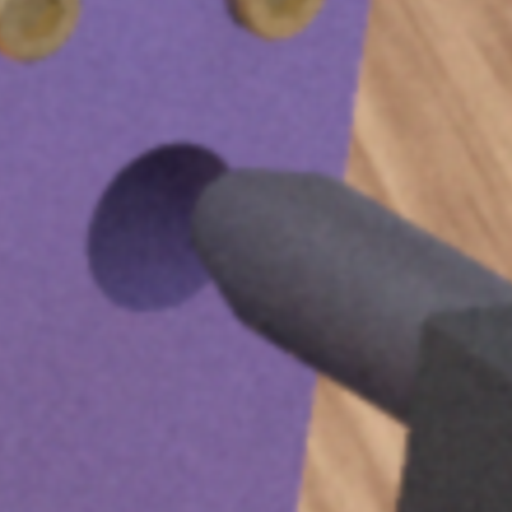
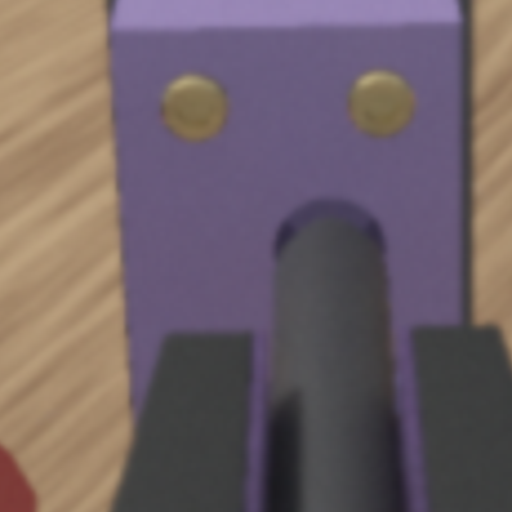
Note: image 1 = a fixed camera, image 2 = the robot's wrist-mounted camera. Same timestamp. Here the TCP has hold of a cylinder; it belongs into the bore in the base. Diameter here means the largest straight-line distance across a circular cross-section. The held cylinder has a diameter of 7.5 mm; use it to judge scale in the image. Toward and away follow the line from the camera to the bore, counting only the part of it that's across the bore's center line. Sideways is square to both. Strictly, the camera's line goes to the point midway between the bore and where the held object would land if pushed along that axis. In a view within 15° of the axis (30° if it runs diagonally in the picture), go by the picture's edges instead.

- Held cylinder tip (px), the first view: x=237, y=219
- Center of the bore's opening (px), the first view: x=163, y=227
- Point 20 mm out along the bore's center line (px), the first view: x=431, y=393
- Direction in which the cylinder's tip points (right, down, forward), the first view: [-0.40, -0.32, 0.86]
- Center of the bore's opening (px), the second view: x=330, y=250
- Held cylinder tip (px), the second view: x=330, y=249
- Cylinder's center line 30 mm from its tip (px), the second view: x=336, y=463
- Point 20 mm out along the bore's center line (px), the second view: x=333, y=377
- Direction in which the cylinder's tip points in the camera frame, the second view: [-0.05, -0.37, 0.93]
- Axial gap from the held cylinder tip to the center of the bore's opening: 0.5 cm
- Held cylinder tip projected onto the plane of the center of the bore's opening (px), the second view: x=330, y=220
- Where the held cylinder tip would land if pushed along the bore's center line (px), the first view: x=171, y=179

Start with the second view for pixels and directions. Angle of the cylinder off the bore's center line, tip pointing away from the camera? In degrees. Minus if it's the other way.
0.0

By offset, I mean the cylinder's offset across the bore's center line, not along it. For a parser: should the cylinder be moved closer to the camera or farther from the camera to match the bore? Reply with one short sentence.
It should be moved farther from the camera.

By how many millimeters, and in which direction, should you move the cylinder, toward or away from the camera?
2 mm away from the camera
